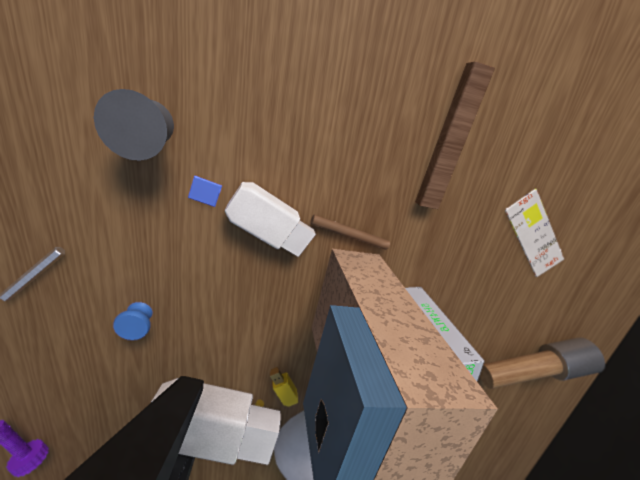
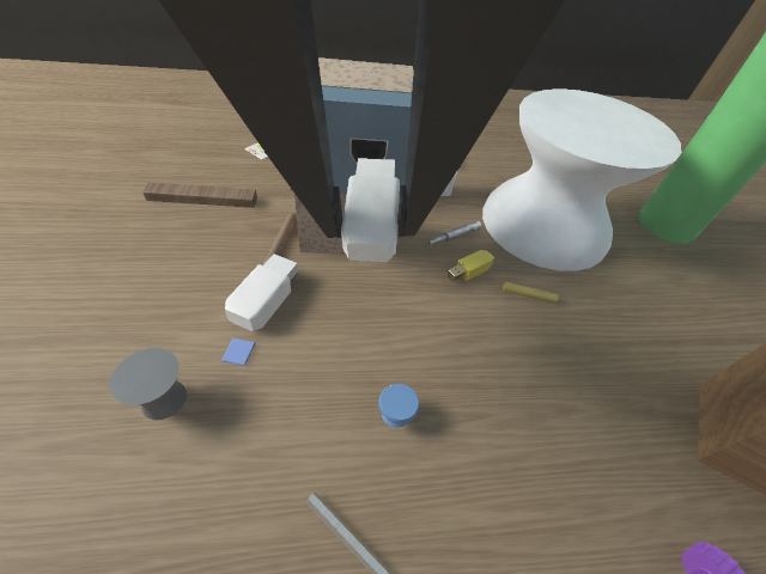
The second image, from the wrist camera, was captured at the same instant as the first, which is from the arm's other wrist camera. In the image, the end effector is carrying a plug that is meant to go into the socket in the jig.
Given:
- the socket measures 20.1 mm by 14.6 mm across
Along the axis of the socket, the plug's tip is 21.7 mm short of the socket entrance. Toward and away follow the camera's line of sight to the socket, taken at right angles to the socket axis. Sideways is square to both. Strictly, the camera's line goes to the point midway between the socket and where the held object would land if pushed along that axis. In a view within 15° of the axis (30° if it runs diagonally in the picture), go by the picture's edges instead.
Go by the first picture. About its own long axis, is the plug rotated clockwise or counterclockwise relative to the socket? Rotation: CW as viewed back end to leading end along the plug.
counterclockwise

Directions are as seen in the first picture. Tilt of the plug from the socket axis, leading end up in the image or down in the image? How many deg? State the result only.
10° down

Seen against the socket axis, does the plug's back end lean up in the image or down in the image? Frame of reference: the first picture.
up

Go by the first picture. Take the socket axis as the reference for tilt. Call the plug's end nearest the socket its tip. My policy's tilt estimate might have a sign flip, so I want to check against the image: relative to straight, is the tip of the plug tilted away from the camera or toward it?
The tip is tilted toward the camera.

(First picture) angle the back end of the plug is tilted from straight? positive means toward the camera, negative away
-2°

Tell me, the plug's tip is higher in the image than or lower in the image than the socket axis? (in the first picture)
lower

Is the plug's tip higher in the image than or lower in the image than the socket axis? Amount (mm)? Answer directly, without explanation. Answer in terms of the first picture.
4.8 mm lower
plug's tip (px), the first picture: (275, 434)
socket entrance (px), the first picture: (320, 422)
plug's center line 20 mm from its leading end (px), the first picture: (233, 426)
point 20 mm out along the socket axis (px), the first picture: (280, 422)
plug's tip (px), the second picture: (376, 169)
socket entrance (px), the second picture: (368, 151)
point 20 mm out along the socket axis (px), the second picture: (368, 171)
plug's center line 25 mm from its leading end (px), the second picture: (373, 203)
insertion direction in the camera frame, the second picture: [-0.03, -0.76, 0.65]
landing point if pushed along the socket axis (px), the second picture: (376, 147)
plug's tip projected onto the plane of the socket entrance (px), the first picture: (319, 434)
